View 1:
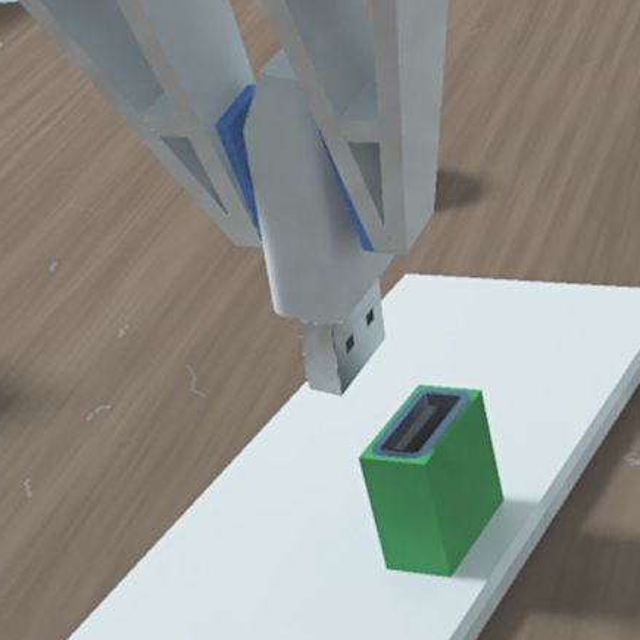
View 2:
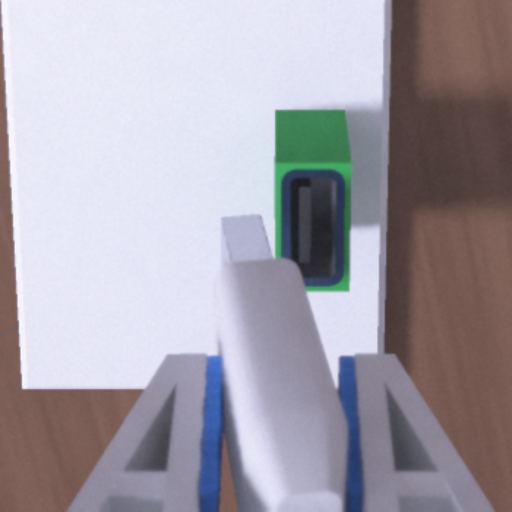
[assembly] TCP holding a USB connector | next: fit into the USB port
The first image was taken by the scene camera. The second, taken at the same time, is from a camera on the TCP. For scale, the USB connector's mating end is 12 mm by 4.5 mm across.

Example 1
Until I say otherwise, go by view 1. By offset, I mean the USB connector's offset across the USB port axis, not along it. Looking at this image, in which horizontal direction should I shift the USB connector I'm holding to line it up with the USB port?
To the right.
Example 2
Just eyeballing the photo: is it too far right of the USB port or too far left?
It's too far left.
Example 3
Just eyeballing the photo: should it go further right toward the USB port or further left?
It should go further right.
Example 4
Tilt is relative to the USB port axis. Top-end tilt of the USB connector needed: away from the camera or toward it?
The top end needs tilting 10° away from the camera.
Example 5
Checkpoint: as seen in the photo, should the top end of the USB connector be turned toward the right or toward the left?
left
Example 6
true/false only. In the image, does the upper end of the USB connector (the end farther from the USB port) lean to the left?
false
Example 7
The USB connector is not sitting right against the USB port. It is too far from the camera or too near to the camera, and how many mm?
Too far from the camera, by 4.4 mm.
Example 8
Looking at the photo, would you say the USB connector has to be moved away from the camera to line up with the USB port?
No
